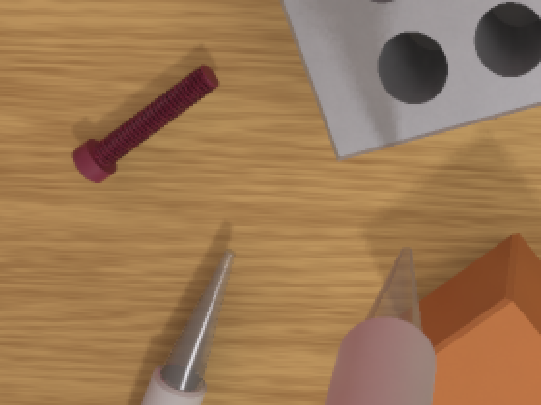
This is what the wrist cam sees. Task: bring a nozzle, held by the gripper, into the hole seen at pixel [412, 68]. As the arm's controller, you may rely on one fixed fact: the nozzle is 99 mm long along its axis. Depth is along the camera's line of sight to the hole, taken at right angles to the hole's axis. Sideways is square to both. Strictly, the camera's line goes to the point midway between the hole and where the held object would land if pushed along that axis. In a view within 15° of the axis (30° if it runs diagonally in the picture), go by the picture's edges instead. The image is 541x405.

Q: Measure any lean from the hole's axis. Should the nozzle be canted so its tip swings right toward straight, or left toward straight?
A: Right
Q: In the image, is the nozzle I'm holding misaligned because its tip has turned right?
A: No
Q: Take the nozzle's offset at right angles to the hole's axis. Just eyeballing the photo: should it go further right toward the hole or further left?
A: It should go further left.
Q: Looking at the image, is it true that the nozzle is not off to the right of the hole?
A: No
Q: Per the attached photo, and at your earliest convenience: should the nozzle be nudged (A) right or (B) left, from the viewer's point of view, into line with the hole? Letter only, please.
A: B
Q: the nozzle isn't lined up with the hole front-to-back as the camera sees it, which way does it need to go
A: forward, toward the camera
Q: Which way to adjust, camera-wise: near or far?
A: Near.
